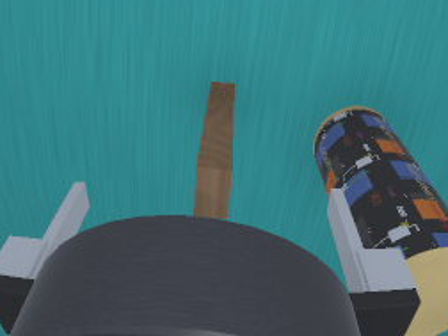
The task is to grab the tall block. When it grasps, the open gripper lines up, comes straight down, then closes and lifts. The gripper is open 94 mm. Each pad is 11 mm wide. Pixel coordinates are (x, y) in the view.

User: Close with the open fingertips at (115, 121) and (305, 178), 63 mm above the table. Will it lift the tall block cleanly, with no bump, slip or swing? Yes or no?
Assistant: Yes
